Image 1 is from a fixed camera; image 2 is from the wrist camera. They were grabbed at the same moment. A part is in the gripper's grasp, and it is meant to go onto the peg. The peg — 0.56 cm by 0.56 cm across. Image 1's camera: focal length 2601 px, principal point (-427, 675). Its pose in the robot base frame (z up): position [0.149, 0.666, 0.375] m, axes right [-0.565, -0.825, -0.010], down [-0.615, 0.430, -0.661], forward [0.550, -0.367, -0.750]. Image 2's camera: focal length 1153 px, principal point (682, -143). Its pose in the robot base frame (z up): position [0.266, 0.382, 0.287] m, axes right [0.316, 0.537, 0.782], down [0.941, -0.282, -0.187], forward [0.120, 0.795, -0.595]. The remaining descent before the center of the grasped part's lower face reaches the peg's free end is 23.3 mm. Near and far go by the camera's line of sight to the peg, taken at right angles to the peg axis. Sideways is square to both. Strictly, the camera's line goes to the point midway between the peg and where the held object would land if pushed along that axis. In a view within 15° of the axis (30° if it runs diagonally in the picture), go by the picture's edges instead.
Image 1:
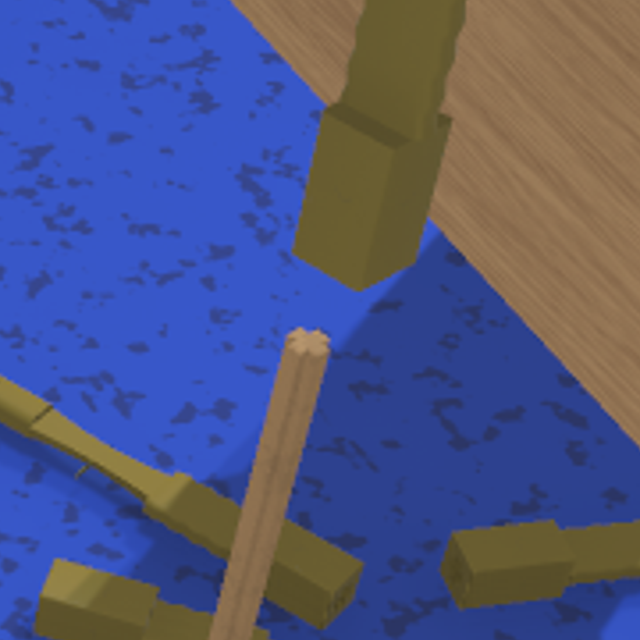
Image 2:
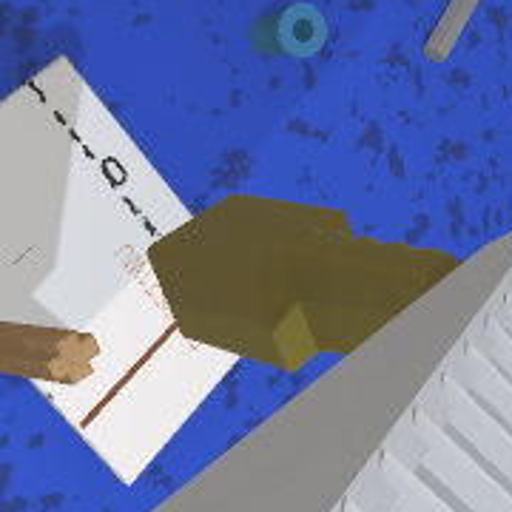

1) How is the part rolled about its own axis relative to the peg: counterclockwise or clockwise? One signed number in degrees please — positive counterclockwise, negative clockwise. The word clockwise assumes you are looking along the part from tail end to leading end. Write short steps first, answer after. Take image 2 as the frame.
Across its leading end, its midline runs from (162, 295) to (253, 233)
Matched to the peg, that would run from (161, 293) to (254, 235)
So it's rolled about 3° counterclockwise
Answer: 3
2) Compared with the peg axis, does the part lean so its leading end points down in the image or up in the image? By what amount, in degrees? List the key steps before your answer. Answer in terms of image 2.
Leading end at (209, 263)
30 mm back along its center line: (373, 302)
If it were straight, that would be at (380, 270)
The difference has a component of 32.5 px down in the image
At about 11.46 px/mm, that's 32.5 / 11.46 = 2.8 mm
Its tail end leans asin(2.8 / 30) = 5° that way, so its leading end points up in the image
Answer: Up, 5 deg
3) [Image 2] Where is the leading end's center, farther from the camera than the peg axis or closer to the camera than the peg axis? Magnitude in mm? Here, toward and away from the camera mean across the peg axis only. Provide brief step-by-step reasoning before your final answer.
Image 2: leading end at (209, 263), peg at (76, 358)
Image 1: leading end at (352, 258), peg at (309, 340)
Let g be the gap along the axis, d the offset away from image 2's camera, and s the offset downward in image 2
s ≈ -11.1 mm
In image 2 it looks 9.9 mm out along the axis: 0.44 g + 0.9 d + 0.07 s = 9.9
In image 1 it looks 11.0 mm out along the axis: 0.77 g - 0.18 d + 0.61 s = 11.0
Solving: g = 23.2 mm, d = 0.5 mm
Answer: Farther, 0.5 mm
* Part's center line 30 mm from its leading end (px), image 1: (404, 45)
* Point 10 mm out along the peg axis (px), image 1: (324, 283)
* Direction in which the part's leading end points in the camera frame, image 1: [0.00, 0.73, 0.68]
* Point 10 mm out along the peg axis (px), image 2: (117, 364)
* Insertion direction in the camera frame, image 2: [-0.78, 0.19, 0.59]
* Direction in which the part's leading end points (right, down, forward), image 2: [-0.77, 0.10, 0.63]
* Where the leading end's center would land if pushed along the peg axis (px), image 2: (106, 259)
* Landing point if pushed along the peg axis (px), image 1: (315, 395)
